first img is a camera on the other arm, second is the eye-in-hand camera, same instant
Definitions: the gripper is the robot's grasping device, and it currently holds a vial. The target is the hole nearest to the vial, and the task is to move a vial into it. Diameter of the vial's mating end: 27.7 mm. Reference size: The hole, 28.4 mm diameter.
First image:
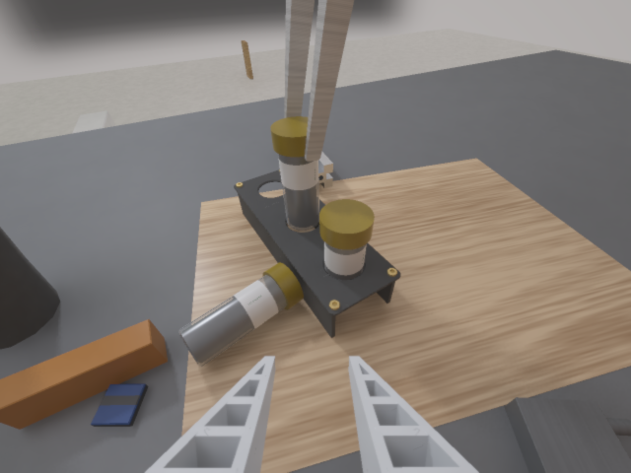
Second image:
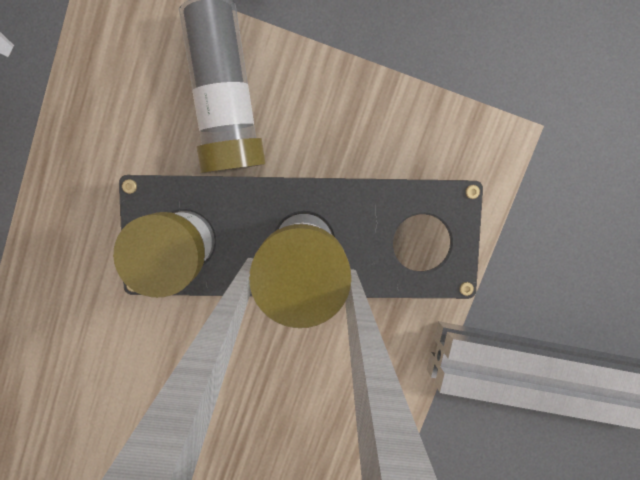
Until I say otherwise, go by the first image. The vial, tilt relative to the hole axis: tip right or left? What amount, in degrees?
0 deg
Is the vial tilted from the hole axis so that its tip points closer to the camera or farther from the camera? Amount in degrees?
0 deg
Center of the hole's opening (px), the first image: (303, 220)
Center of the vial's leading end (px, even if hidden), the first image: (303, 220)
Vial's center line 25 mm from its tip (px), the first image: (301, 195)
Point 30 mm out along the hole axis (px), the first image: (300, 190)
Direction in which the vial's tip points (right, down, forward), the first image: [0.03, 0.73, 0.69]
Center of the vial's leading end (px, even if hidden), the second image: (304, 241)
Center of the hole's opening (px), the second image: (304, 241)
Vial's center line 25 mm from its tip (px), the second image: (303, 250)
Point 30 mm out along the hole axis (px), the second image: (302, 252)
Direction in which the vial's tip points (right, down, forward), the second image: [-0.02, -0.15, 0.99]
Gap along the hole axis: 0.2 mm
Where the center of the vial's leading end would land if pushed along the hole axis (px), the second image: (304, 241)
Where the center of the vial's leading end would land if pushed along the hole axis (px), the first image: (303, 220)
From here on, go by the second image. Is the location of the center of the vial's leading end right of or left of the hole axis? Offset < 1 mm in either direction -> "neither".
neither
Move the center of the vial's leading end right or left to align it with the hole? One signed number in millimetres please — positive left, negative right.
0.0
